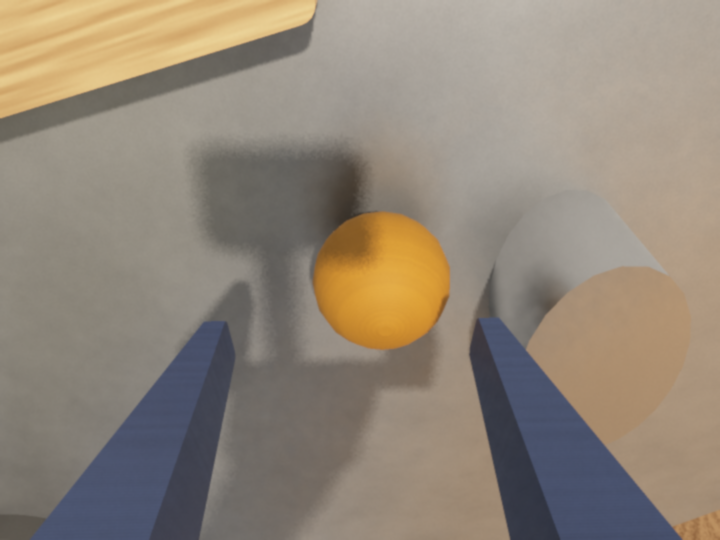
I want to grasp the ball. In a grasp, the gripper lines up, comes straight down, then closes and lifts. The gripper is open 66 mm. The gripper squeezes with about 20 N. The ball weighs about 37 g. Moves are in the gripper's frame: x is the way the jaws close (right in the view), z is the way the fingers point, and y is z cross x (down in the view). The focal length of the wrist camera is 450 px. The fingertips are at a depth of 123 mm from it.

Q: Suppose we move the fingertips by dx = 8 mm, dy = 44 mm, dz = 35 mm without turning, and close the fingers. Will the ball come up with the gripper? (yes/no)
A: no
